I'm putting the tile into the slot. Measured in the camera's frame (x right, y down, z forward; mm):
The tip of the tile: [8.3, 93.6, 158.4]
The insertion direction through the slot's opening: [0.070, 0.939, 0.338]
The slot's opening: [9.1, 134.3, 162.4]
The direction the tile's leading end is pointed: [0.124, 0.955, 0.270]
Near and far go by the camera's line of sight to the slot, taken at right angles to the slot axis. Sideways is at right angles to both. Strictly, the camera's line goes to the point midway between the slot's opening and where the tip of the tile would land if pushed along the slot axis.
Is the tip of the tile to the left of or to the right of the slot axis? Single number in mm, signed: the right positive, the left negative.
2.2
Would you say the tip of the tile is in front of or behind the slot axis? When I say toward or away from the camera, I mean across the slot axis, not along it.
behind
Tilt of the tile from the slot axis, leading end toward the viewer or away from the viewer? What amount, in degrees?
toward, 4°
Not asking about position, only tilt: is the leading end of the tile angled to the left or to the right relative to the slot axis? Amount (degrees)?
right, 3°
